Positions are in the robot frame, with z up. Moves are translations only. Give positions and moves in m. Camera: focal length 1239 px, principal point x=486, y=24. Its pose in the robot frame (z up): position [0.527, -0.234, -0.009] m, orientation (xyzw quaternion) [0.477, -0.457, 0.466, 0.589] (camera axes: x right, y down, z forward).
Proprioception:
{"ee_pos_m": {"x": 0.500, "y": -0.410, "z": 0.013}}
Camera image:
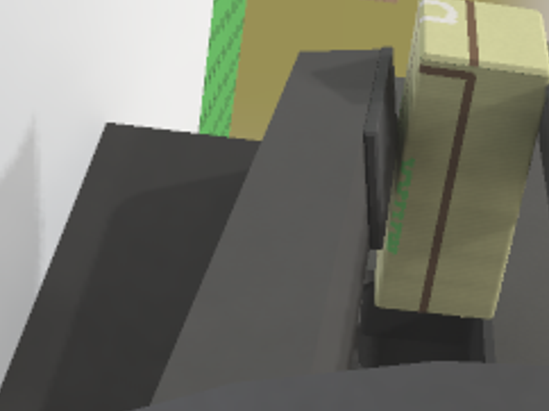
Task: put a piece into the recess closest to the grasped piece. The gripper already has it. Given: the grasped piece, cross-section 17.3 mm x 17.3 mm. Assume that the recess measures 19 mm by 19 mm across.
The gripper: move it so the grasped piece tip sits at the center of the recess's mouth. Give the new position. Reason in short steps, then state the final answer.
Now at {"x": 0.500, "y": -0.410, "z": 0.013}
Move by {"x": -0.008, "y": -0.004, "z": 0.000}
x: 0.500 - 0.008 = 0.492
y: -0.410 - 0.004 = -0.414
z: 0.013 + 0.000 = 0.013
Answer: {"x": 0.492, "y": -0.414, "z": 0.013}
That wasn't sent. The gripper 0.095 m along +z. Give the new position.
{"x": 0.500, "y": -0.410, "z": 0.108}
